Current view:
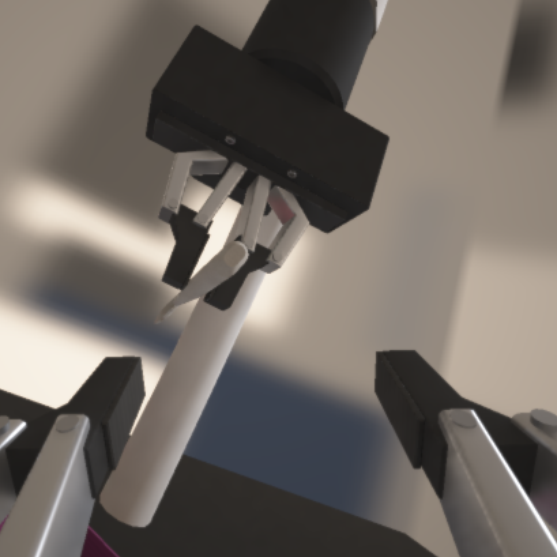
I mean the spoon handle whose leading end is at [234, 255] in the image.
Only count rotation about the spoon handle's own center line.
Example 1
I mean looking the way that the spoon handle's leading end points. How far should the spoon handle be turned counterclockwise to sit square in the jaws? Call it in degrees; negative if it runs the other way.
-18
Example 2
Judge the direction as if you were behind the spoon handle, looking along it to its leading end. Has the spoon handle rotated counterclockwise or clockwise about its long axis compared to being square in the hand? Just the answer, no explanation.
counterclockwise
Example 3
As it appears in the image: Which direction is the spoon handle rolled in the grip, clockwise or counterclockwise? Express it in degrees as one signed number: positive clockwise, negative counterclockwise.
+18
